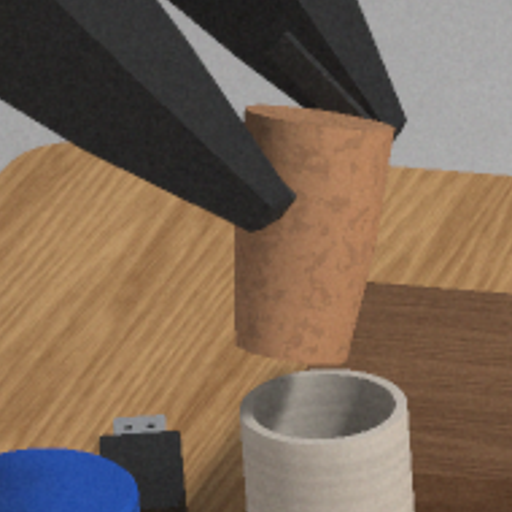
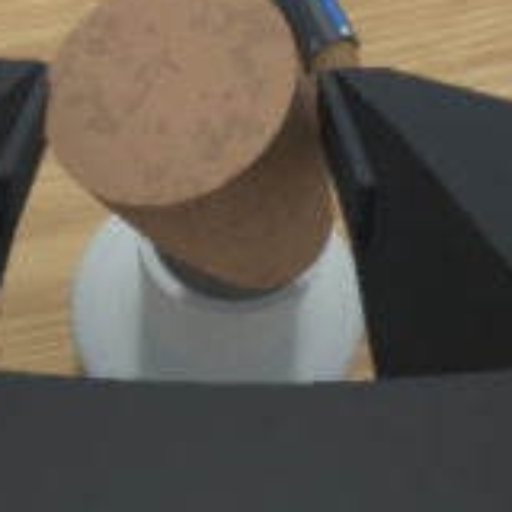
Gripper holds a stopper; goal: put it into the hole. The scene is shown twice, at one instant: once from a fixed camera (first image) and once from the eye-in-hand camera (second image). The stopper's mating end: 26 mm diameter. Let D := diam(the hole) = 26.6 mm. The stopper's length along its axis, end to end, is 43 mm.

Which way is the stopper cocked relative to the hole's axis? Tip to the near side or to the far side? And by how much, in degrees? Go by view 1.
15.2 deg to the near side
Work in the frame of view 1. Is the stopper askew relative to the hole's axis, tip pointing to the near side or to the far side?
Near side
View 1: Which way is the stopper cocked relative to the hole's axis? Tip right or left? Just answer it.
Left
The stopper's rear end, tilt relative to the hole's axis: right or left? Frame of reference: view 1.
Right
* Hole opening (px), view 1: (323, 406)
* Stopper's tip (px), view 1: (290, 351)
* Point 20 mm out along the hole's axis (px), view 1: (315, 303)
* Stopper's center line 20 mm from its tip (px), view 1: (304, 242)
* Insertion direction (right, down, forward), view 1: [0.09, 0.98, 0.20]
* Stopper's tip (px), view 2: (263, 220)
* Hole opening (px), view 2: (234, 220)
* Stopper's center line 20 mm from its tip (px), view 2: (224, 166)
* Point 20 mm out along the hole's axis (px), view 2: (243, 171)
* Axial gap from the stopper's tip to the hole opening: 11.2 mm
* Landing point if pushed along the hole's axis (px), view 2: (256, 244)
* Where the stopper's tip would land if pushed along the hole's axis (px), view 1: (294, 408)
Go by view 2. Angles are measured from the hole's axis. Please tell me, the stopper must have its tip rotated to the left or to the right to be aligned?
To the left.
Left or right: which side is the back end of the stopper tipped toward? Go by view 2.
Left
